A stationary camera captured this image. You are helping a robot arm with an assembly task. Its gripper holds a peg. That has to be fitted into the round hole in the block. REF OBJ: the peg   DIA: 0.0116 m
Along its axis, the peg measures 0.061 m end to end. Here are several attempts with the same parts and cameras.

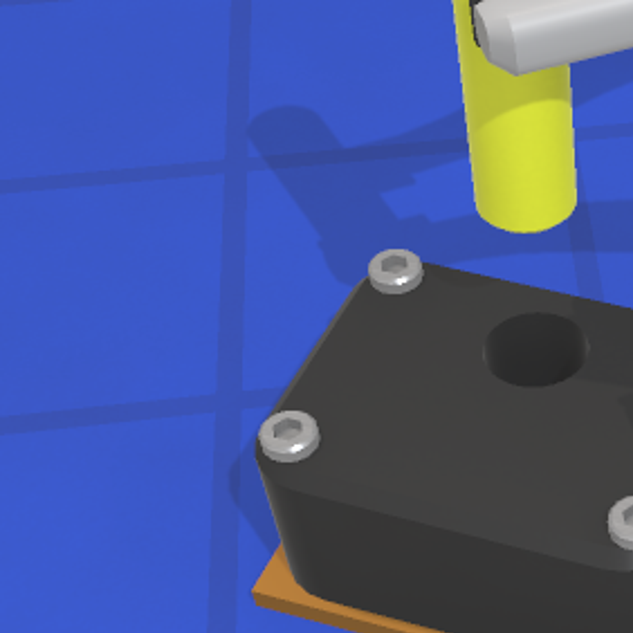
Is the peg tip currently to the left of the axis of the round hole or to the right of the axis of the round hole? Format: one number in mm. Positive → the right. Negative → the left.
0.6
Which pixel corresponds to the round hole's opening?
(535, 349)
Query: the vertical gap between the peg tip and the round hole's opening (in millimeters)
19.8 mm

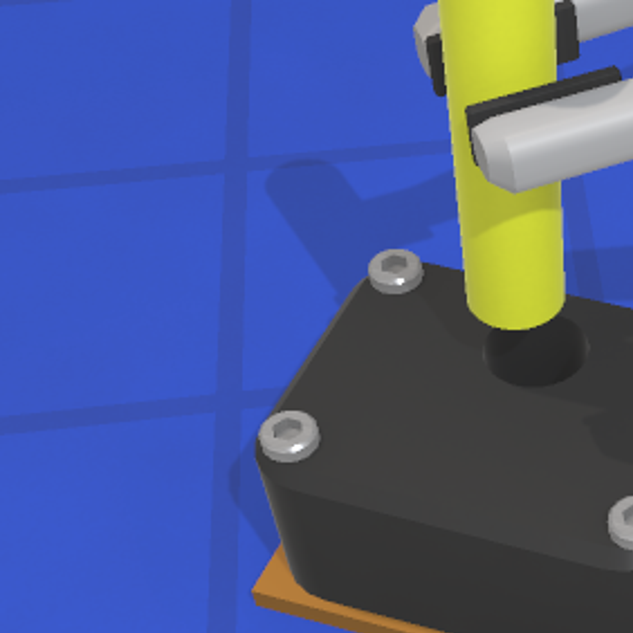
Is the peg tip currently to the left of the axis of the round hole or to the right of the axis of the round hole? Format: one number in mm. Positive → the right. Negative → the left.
-1.8
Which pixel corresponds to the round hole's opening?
(535, 349)
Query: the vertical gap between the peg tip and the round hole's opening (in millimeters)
8.0 mm

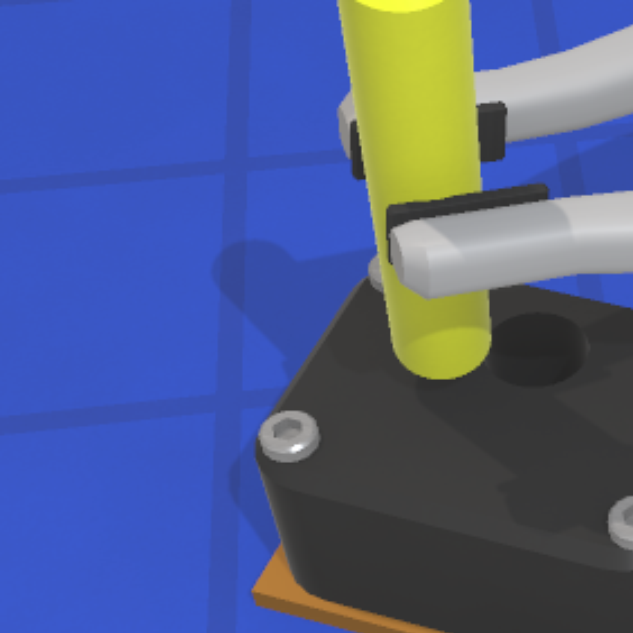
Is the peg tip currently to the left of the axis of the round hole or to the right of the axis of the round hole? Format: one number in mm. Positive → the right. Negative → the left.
-11.1
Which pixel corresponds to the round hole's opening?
(535, 349)
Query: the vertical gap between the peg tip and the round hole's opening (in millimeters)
5.4 mm

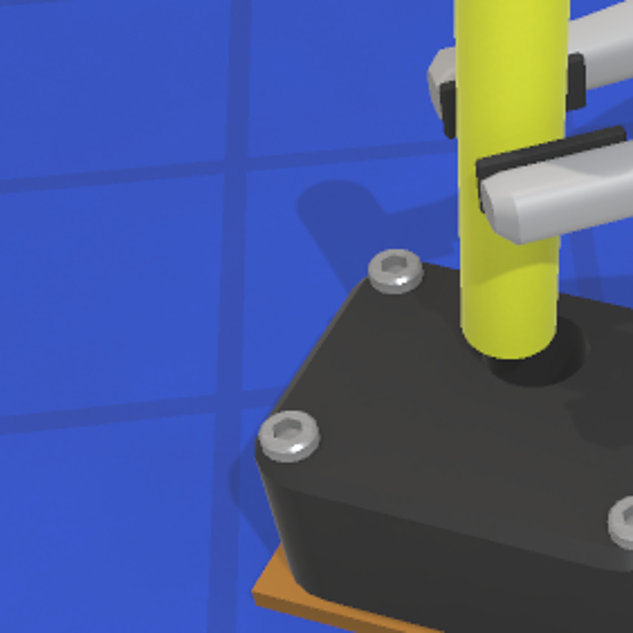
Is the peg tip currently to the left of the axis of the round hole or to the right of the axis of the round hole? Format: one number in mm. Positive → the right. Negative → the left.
-3.1
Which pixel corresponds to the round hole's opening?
(535, 349)
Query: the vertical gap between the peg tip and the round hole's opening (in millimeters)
0.6 mm
